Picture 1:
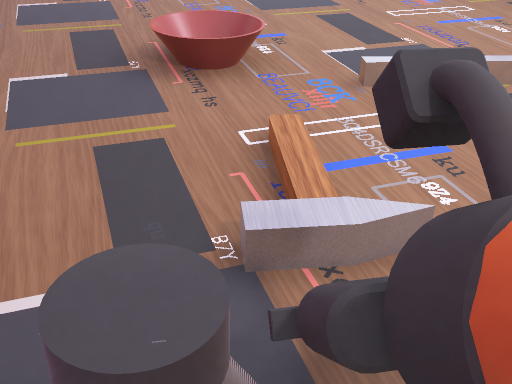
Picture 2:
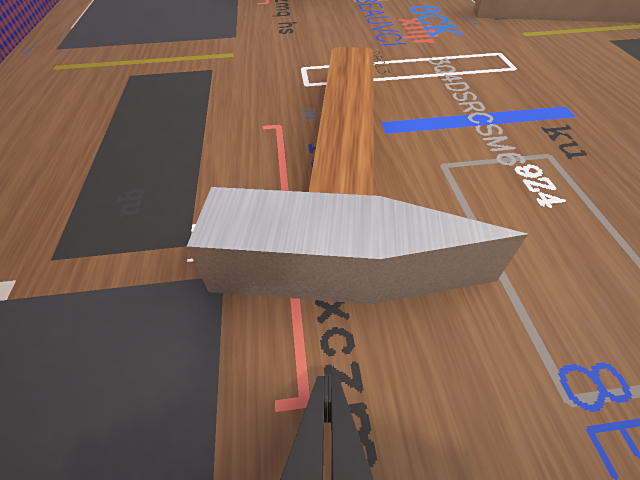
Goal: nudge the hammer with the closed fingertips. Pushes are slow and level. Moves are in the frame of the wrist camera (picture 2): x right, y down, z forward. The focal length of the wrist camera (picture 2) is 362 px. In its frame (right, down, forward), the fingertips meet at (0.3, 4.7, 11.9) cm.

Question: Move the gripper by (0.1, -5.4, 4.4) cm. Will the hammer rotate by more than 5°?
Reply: No.

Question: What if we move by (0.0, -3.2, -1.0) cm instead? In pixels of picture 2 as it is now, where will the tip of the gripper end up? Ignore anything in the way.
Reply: (328, 292)

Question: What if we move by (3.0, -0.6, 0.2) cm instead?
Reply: (417, 364)
